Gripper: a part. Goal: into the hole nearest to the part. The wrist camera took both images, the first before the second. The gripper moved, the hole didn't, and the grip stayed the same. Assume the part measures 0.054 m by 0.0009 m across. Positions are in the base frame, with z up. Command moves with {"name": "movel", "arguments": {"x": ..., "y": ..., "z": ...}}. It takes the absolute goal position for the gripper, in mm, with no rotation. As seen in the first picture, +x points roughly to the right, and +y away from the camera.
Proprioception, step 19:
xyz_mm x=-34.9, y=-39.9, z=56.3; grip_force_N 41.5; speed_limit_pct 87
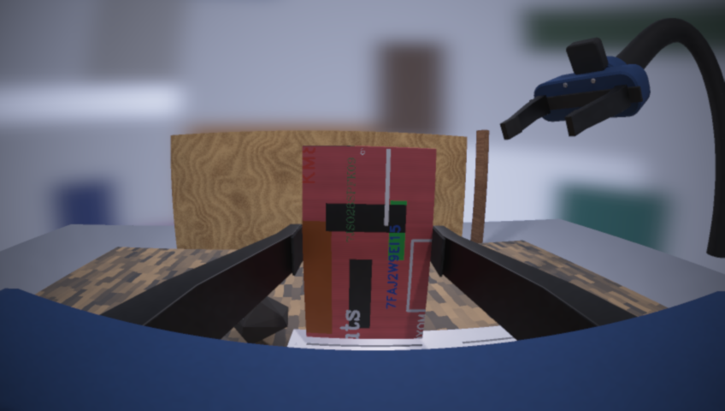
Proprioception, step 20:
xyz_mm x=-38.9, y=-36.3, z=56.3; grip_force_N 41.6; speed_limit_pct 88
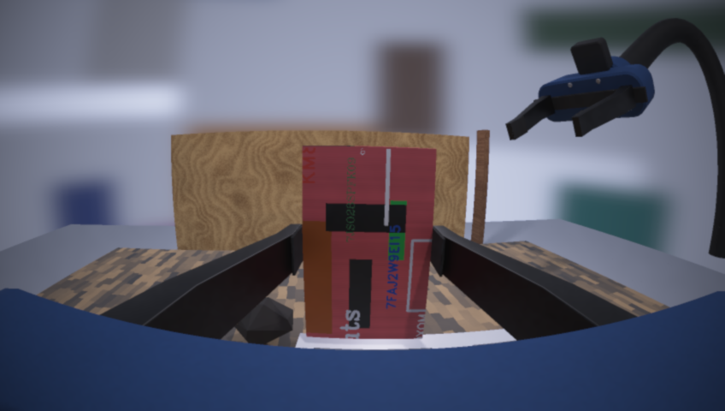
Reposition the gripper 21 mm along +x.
{"name": "movel", "arguments": {"x": -17.9, "y": -36.3, "z": 56.3}}
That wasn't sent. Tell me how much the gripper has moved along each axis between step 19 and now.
x=-4.0, y=3.6, z=0.0
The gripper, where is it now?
x=-38.9, y=-36.3, z=56.3
